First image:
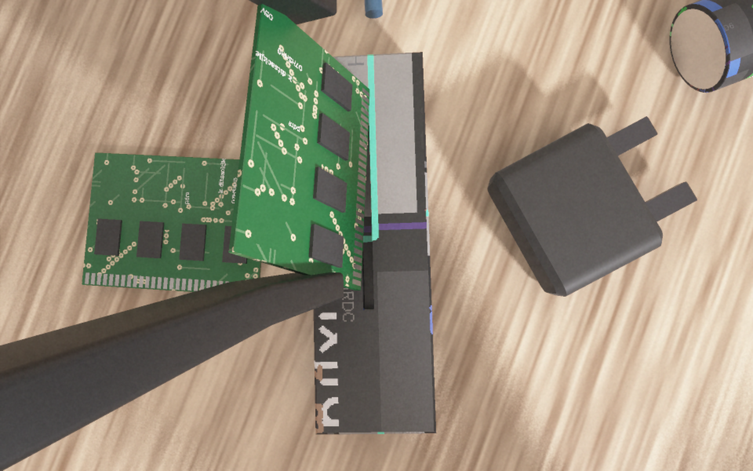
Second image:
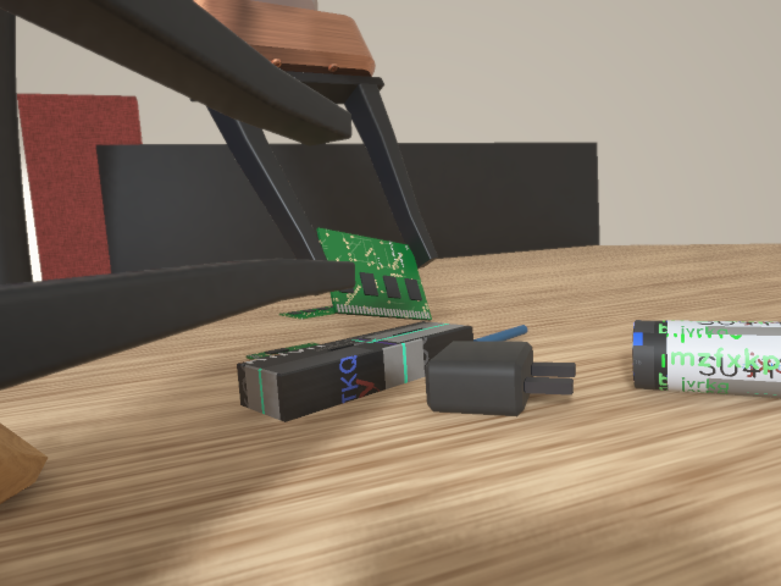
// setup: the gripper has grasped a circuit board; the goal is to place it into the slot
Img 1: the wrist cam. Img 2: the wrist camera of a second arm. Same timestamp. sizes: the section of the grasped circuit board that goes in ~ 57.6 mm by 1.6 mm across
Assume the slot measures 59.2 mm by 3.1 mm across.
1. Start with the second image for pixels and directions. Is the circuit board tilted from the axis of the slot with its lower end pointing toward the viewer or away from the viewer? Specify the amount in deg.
Toward, 30°
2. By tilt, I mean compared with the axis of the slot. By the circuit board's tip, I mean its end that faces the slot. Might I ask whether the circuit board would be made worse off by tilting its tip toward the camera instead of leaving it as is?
Yes
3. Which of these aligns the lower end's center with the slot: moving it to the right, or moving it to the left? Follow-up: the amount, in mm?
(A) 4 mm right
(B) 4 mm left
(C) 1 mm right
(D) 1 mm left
B
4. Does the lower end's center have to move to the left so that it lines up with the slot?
Yes
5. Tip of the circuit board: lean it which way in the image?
Left
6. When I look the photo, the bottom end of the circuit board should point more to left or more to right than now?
left
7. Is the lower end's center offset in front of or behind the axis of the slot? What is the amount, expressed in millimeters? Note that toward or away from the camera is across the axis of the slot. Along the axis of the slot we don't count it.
Behind, 3 mm
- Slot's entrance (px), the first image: [365, 206]
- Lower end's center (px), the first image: [363, 185]
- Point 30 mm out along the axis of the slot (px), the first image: [355, 189]
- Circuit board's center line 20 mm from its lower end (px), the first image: [317, 157]
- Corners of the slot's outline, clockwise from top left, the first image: [357, 105], [368, 105], [374, 310], [363, 310]
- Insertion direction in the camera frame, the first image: [0.06, 0.08, 1.00]
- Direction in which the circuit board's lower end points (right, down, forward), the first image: [0.53, 0.25, 0.81]
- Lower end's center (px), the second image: [386, 317]
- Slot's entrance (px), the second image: [380, 338]
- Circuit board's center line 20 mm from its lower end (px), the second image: [377, 279]
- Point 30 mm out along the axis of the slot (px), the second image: [376, 273]
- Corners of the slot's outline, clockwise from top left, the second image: [326, 350], [422, 327], [427, 328], [330, 351]
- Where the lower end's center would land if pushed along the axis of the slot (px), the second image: [388, 336]
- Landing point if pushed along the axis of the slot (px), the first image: [366, 190]
